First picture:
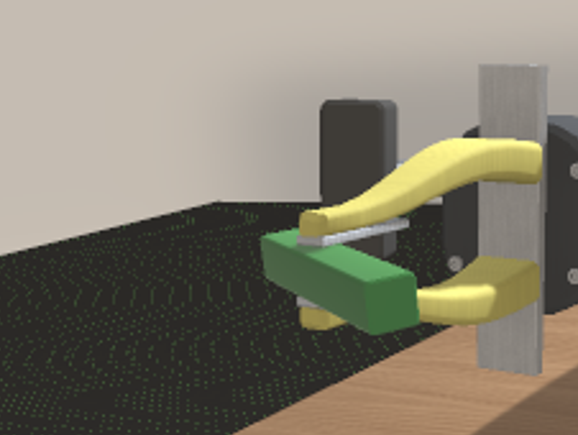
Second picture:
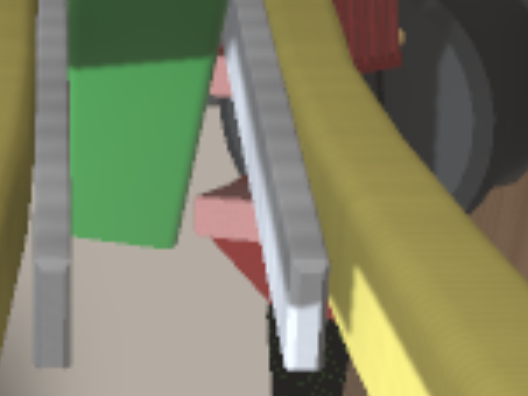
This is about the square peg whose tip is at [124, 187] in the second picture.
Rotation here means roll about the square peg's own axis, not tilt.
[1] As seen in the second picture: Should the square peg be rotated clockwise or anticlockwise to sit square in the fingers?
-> anticlockwise
